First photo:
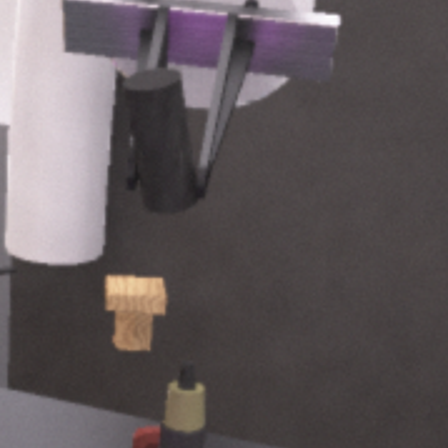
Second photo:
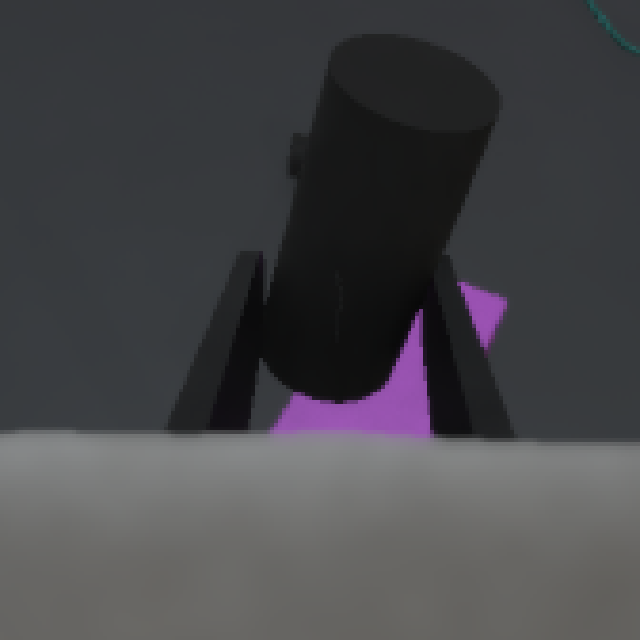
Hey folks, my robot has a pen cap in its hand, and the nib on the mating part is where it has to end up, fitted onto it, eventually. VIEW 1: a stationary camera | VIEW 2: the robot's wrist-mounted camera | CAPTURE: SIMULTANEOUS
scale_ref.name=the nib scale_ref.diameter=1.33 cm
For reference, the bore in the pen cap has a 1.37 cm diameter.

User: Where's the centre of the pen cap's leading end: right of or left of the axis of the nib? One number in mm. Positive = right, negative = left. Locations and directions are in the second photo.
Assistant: 9
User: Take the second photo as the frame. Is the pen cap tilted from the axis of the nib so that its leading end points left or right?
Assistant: Left
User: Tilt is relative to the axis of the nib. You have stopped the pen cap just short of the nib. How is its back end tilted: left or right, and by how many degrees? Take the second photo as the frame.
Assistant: Right, 12°
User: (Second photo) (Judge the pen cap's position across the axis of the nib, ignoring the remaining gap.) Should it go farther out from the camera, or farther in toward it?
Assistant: Farther in toward the camera, 5 mm.
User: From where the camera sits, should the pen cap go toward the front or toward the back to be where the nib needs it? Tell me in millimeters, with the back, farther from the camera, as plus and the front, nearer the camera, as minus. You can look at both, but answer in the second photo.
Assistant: -5 mm
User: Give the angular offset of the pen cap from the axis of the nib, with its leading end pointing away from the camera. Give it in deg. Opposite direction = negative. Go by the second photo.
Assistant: -12
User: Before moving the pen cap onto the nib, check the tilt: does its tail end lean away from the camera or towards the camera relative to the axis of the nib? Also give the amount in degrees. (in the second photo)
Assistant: Away, 12°
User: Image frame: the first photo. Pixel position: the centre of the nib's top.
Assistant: [188, 362]
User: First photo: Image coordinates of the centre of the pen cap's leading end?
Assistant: [171, 202]
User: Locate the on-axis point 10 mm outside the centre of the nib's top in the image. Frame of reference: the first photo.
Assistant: [191, 333]
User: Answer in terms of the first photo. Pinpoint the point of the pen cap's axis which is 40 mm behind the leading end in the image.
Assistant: [152, 79]
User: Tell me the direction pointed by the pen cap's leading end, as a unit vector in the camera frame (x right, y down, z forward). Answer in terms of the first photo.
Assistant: [0.16, 0.82, 0.56]
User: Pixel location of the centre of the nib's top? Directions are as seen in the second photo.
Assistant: [266, 514]
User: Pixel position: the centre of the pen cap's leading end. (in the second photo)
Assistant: [326, 349]
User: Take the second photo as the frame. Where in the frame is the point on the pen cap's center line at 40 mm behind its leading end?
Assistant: [415, 80]
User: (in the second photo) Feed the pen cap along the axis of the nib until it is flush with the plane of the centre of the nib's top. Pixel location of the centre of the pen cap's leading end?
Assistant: [319, 490]
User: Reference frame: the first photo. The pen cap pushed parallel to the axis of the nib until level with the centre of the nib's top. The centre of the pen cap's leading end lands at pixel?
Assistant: [159, 365]
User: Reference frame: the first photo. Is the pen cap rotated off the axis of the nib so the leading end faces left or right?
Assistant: Right
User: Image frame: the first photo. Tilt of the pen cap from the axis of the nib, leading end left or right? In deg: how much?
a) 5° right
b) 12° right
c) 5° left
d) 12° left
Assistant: b
